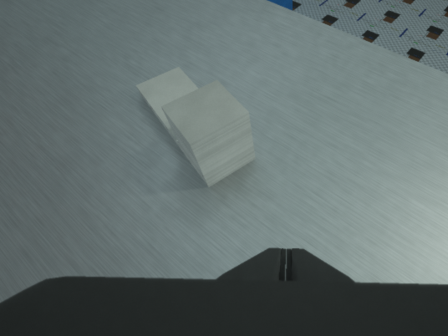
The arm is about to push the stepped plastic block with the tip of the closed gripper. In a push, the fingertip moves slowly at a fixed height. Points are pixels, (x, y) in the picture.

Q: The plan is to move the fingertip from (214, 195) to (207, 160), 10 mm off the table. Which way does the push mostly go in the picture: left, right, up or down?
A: up

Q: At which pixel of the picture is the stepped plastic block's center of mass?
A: (201, 124)

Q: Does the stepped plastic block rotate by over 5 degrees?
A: No
